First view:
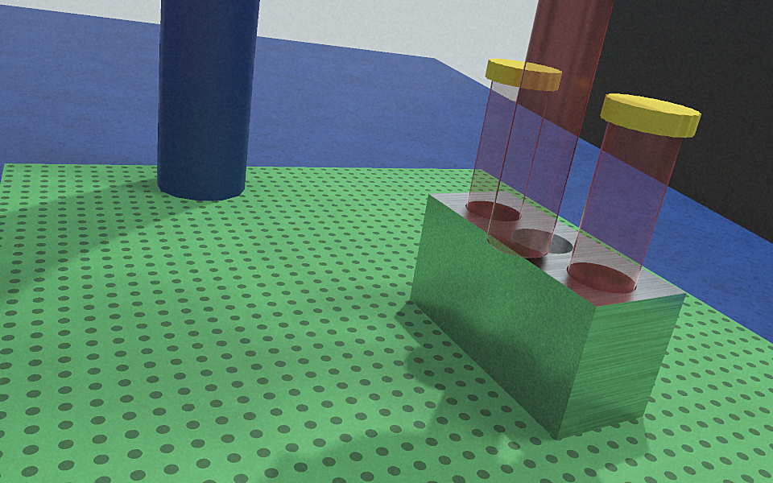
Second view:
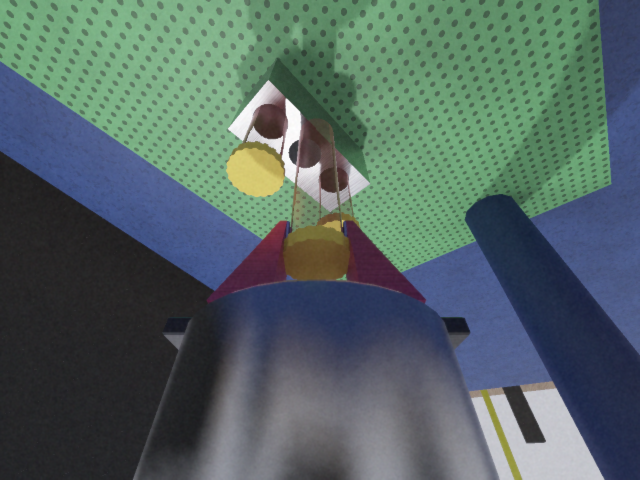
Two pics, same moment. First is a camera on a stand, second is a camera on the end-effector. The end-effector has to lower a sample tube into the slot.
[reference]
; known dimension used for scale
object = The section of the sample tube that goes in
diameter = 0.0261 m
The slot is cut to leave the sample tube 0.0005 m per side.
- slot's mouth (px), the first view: (542, 240)
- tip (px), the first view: (517, 246)
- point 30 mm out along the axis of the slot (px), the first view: (558, 174)
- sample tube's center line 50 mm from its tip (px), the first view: (545, 127)
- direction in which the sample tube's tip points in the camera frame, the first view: [-0.15, 0.92, 0.38]
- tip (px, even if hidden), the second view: (316, 134)
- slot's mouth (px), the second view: (304, 154)
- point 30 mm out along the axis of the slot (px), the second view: (303, 174)
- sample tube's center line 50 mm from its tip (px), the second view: (316, 171)
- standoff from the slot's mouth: 1.2 mm
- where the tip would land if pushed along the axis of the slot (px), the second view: (316, 134)
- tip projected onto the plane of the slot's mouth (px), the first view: (516, 248)
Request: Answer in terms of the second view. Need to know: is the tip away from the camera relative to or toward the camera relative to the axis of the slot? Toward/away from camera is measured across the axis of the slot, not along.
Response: toward
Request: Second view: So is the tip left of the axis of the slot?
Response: no
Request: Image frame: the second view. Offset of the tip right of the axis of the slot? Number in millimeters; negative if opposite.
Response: +8.7
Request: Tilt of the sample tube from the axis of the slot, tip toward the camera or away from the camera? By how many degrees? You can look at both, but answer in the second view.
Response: 0°
